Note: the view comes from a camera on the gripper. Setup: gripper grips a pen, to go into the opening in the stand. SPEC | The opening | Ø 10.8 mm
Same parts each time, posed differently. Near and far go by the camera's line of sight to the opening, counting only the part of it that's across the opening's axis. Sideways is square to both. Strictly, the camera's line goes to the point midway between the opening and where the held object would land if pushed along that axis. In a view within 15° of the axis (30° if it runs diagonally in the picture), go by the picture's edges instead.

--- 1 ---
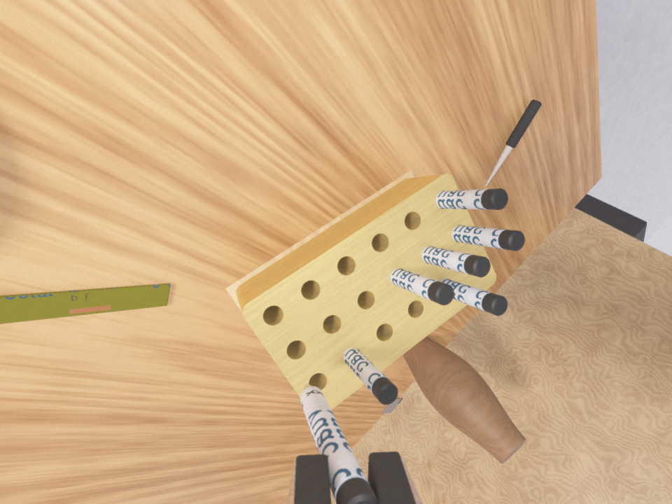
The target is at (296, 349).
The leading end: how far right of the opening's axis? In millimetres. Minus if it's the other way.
-4.6
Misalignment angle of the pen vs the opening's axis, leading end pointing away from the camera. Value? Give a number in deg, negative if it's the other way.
+7
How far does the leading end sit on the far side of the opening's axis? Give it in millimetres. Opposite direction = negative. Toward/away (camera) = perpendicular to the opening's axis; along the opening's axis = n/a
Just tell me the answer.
+7.7
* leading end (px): (305, 384)
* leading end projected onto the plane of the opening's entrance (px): (295, 365)

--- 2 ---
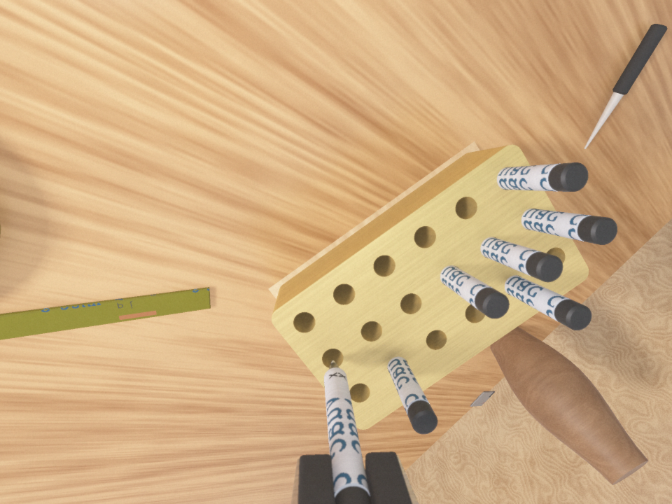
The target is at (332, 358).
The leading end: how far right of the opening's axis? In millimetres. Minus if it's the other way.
0.0
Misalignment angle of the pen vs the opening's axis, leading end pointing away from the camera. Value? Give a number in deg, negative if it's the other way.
0
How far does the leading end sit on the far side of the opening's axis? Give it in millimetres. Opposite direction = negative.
0.0
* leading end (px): (333, 361)
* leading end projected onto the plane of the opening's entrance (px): (332, 358)

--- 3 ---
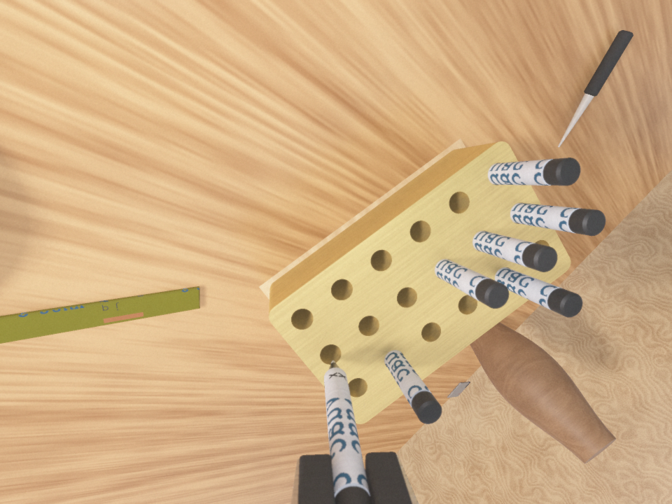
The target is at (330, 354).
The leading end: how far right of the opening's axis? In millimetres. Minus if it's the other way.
+0.1
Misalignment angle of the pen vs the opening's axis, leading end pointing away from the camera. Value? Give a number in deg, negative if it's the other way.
+2
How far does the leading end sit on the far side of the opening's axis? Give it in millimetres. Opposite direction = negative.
+2.3
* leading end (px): (333, 361)
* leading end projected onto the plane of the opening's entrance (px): (332, 358)

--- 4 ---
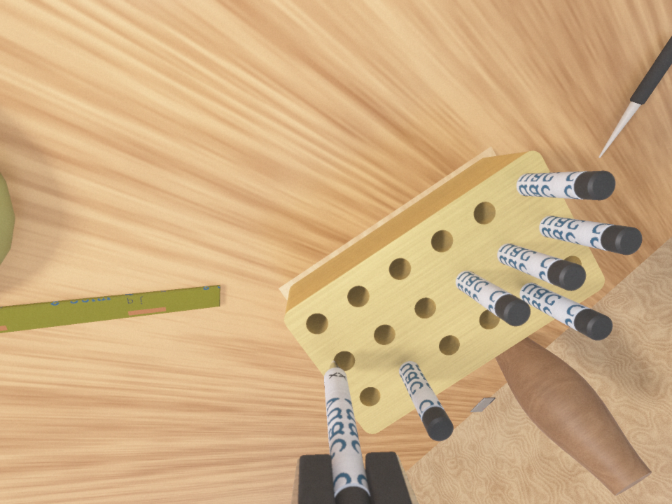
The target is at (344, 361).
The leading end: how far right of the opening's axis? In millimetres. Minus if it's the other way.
-5.5
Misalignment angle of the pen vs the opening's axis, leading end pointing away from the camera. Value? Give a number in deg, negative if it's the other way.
0
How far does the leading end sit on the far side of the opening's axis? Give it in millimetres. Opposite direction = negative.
-1.0
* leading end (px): (333, 361)
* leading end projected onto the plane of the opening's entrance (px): (333, 361)

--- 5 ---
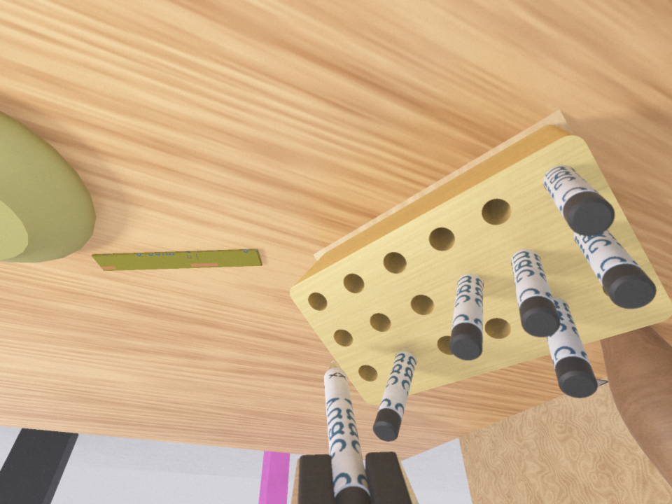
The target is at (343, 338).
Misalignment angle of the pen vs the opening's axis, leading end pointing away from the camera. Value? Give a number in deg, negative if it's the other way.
+22
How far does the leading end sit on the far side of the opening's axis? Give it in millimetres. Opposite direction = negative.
+3.0
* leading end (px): (333, 361)
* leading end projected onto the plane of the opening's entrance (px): (343, 343)

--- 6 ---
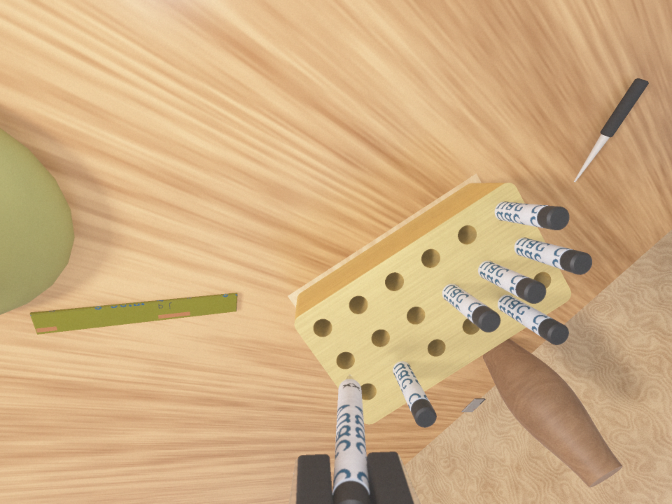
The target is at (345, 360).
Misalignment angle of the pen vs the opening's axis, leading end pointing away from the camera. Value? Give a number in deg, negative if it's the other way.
+7
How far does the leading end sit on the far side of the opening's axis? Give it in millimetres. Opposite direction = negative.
-5.9
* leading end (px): (349, 375)
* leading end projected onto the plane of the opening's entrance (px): (344, 350)

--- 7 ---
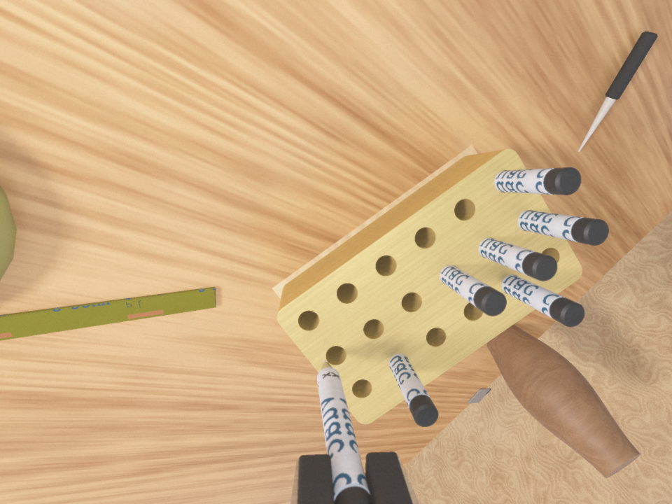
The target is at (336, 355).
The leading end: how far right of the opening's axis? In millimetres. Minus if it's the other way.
-5.8
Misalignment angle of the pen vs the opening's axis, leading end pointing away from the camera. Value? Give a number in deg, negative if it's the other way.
-1
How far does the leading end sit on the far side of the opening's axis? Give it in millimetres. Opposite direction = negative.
-2.6
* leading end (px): (325, 360)
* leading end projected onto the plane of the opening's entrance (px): (324, 352)

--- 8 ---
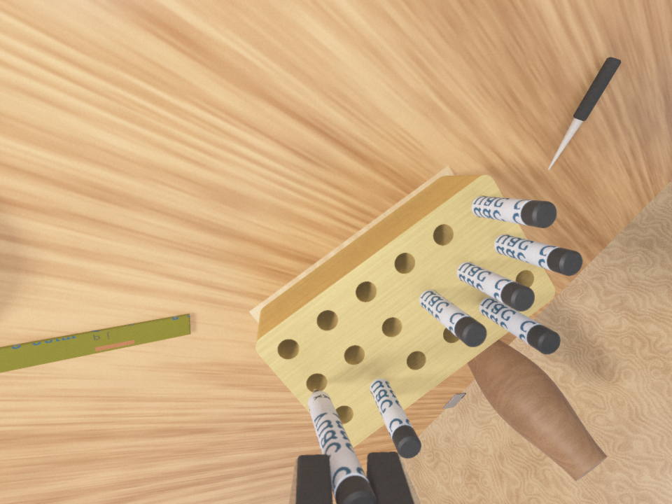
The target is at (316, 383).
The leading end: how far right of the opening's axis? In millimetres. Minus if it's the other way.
-1.6
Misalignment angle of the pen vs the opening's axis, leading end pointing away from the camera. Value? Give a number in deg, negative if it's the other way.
+11
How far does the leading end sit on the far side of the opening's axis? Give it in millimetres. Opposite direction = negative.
0.0
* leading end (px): (314, 390)
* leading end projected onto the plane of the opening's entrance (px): (313, 383)
